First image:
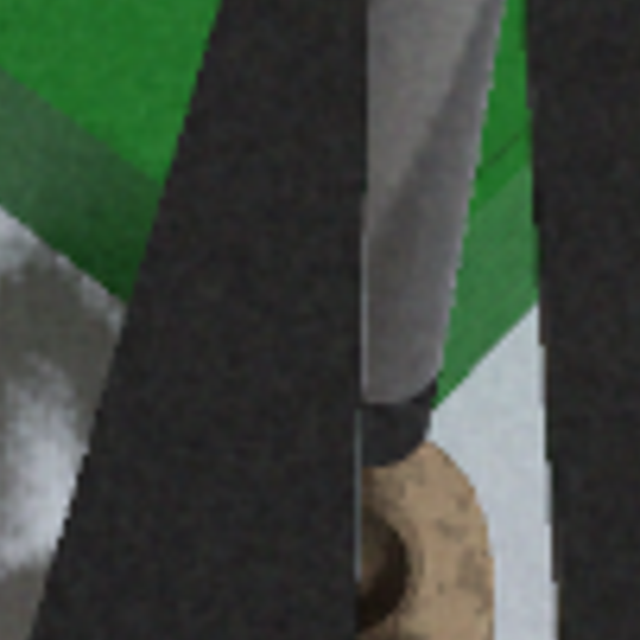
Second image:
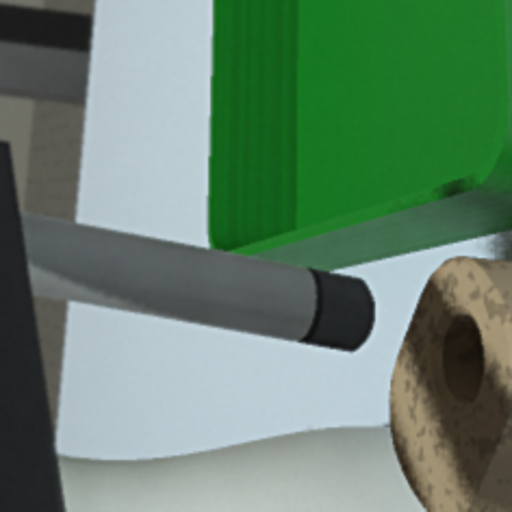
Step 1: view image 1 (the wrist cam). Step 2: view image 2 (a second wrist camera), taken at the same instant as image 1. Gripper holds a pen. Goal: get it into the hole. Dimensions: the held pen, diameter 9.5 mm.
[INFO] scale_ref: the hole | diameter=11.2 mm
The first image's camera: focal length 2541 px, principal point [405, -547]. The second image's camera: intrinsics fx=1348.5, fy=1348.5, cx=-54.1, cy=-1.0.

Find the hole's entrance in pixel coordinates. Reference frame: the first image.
[338, 560]

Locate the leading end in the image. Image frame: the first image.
[367, 419]

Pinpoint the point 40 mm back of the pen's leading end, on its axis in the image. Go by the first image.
[424, 49]

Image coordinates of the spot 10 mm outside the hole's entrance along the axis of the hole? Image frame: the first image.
[336, 481]

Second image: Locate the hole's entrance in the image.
[456, 357]

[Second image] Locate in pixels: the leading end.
[360, 315]

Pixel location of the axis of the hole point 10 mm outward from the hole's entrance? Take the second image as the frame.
[382, 350]

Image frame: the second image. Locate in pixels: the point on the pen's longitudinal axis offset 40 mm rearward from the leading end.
[63, 259]

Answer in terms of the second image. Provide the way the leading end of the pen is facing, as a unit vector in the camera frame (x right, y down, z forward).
[0.96, 0.21, 0.17]

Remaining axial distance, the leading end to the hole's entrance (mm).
12.8 mm

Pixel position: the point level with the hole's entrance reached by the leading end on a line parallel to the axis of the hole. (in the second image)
[454, 325]

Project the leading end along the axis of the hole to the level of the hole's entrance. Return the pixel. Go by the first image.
[369, 521]

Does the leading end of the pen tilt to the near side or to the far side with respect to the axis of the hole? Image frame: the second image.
far side

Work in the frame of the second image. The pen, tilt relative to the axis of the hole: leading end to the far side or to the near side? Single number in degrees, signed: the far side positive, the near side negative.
4

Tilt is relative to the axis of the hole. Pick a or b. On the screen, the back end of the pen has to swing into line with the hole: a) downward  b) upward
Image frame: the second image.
a

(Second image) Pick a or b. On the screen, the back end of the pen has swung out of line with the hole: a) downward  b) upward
b

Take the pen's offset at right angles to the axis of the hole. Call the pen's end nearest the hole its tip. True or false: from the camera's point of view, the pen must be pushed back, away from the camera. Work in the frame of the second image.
False

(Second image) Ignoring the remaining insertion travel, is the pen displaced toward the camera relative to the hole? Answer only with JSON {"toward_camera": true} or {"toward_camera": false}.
{"toward_camera": false}

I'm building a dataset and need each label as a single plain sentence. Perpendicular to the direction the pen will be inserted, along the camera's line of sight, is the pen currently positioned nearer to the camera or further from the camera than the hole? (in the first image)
It is positioned further from the camera.

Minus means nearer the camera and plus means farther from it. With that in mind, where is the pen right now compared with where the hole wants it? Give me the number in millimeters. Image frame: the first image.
+3.3 mm
